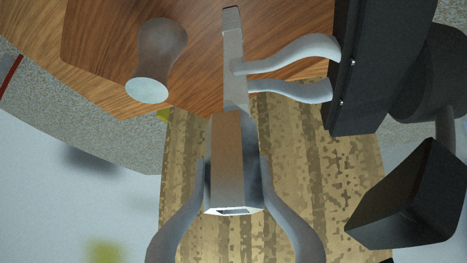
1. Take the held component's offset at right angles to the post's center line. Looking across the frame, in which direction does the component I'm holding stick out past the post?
To the left.
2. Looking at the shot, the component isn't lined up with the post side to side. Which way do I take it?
Right
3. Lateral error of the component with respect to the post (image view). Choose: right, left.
Left
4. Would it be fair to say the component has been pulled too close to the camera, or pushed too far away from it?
pushed
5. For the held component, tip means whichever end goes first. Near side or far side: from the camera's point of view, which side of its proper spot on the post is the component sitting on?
Far side
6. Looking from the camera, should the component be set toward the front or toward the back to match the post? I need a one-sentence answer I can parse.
It should be set toward the front.
